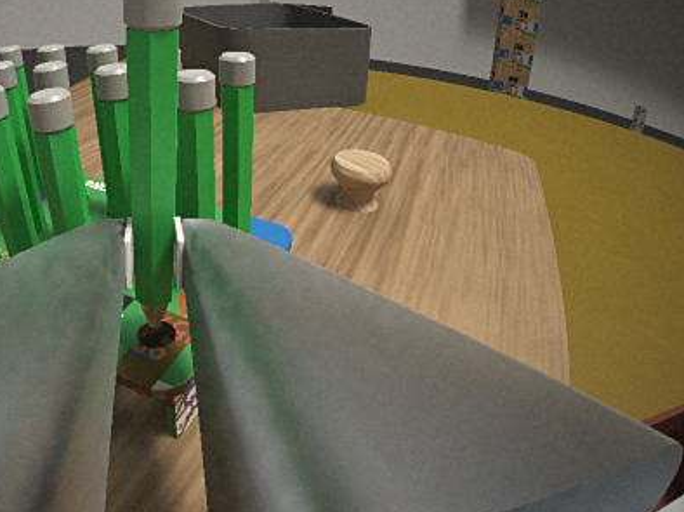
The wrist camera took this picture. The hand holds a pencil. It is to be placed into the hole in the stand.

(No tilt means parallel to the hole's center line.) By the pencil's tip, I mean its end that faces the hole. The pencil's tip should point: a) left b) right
b
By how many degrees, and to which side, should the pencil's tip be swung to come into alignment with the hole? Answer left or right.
4 degrees, right
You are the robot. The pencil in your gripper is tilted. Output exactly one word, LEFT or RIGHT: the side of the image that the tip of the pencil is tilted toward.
LEFT
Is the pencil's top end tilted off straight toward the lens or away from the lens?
Toward the lens, 5 degrees.
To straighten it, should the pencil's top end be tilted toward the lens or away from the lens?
Away from the lens, 5 degrees.
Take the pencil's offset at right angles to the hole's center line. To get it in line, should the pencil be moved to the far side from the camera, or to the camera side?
To the far side from the camera, 1.2 mm.
